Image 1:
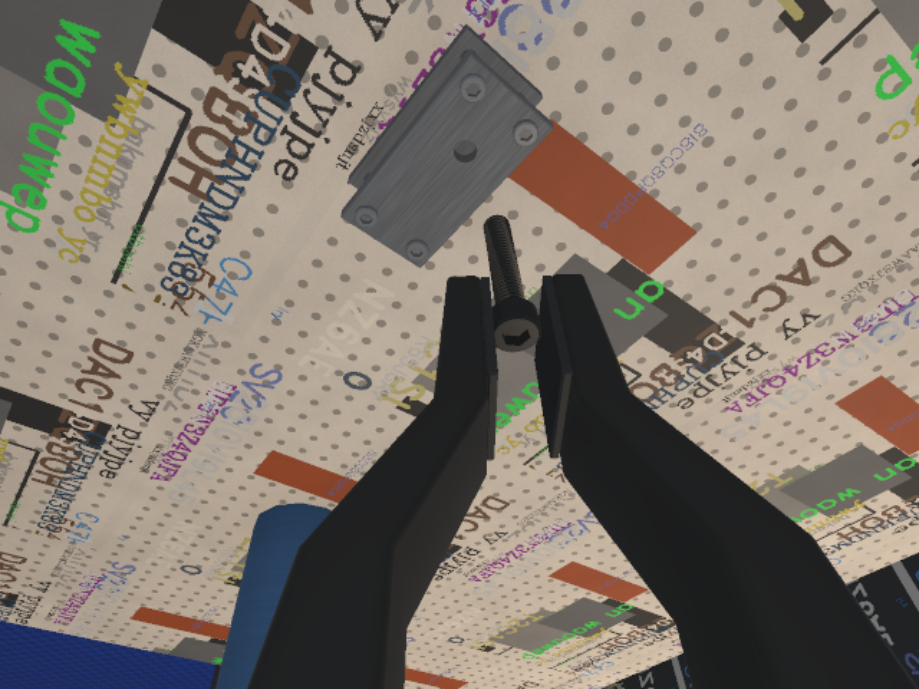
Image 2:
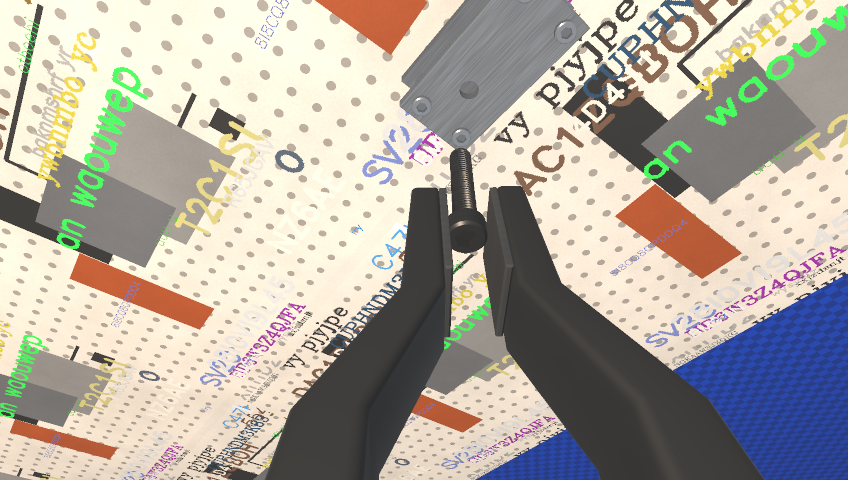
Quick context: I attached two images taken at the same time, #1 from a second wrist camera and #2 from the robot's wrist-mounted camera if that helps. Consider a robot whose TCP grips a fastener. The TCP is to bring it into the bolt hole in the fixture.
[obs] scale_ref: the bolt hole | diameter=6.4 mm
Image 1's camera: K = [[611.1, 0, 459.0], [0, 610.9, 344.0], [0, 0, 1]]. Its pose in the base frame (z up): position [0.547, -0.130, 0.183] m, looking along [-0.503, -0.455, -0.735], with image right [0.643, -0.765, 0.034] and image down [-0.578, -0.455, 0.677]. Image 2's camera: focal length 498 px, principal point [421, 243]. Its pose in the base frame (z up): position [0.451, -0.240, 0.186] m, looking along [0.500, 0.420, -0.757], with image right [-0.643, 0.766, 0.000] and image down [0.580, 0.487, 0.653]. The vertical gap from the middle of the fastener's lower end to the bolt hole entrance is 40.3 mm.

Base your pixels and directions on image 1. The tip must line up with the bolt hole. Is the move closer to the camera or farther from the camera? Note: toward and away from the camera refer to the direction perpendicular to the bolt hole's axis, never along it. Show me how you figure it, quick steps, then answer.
Image 1: tip at [496, 225], bolt hole at [465, 151]
Image 2: tip at [460, 156], bolt hole at [469, 90]
Let g be the gap along the axis, d the offset away from image 1's camera, and s the offset to the right in image 1
s ≈ 5.4 mm
In image 1 it looks 16.3 mm out along the axis: 0.43 g + 0.9 d - 0.03 s = 16.3
In image 2 it looks 16.8 mm out along the axis: 0.41 g - 0.91 d - 0.08 s = 16.8
Solving: g = 40.1 mm, d = -0.9 mm
=> farther
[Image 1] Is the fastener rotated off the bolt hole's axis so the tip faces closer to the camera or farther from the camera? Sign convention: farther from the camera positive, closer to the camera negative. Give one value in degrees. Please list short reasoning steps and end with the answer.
If it were straight, the fastener would be seen about 32° from end-on
It's seen about 33° from end-on
Its back end leans 33 - 32 = 1° farther from the camera, so its tip points closer to the camera
=> -1
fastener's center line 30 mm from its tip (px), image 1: [512, 314]
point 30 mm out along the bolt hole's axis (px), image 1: [470, 208]
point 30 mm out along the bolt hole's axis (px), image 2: [476, 133]
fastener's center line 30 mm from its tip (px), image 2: [465, 223]
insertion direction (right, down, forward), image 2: [0.00, -0.65, 0.76]
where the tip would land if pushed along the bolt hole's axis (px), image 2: [453, 94]
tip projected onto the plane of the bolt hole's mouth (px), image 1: [484, 145]
